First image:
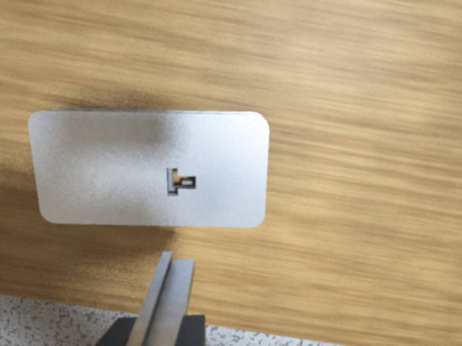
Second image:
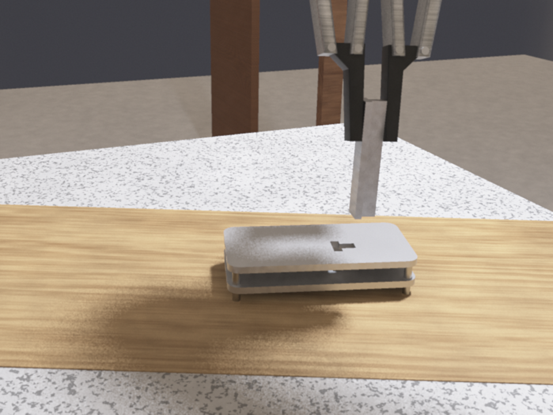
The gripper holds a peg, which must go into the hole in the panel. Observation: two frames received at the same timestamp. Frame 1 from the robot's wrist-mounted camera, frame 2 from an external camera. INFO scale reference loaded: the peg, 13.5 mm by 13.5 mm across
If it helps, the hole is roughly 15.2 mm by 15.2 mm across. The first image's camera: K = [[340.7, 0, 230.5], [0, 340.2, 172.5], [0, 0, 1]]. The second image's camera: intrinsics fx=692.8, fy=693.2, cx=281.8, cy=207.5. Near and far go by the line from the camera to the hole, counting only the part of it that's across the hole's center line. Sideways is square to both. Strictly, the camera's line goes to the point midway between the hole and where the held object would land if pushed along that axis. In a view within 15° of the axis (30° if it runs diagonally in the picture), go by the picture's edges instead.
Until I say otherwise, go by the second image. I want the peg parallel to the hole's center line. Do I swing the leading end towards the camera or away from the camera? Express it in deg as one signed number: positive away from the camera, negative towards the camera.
+3.6

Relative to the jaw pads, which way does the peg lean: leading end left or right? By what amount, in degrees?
0.0°

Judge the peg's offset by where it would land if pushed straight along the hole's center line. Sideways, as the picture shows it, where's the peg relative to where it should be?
Too far right

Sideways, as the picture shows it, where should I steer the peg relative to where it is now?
Further left

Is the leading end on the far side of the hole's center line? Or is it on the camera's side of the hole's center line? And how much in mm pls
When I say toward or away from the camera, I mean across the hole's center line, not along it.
26.6 mm to the camera's side
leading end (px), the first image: (179, 265)
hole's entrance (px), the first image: (181, 182)
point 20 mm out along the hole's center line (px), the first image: (174, 195)
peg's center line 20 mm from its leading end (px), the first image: (172, 289)
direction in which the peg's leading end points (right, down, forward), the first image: [-0.02, -0.21, 0.98]
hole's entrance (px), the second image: (343, 245)
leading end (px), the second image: (362, 215)
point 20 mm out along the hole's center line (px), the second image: (345, 217)
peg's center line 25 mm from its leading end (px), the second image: (366, 174)
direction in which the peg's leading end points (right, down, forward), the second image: [-0.06, 0.94, 0.32]
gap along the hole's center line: 33.6 mm
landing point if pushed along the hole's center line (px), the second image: (358, 265)
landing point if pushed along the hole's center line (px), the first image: (189, 232)

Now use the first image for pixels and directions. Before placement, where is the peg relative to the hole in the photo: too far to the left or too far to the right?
It's too far to the right.

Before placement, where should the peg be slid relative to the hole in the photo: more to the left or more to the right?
It should be slid more to the left.
